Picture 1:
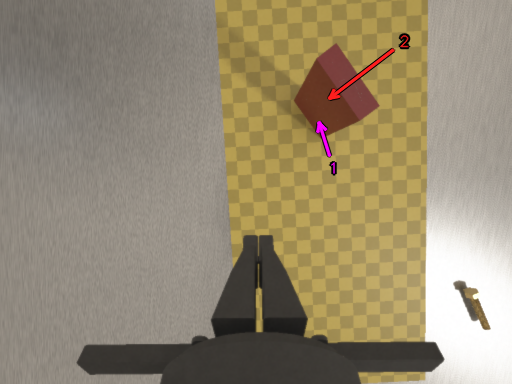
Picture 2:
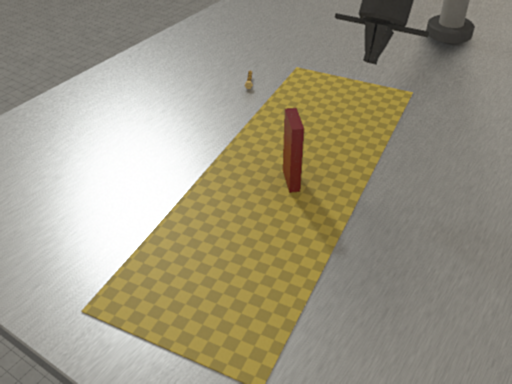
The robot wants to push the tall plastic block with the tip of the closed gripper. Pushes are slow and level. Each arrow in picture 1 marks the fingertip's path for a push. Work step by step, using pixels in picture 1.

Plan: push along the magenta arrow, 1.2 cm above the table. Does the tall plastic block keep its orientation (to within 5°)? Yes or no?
Center of mass: (326, 102)
Path: (329, 155) to (319, 122)
The line of the push goes through the center of mass.
That leaves almost no lever to turn it.
Answer: Yes
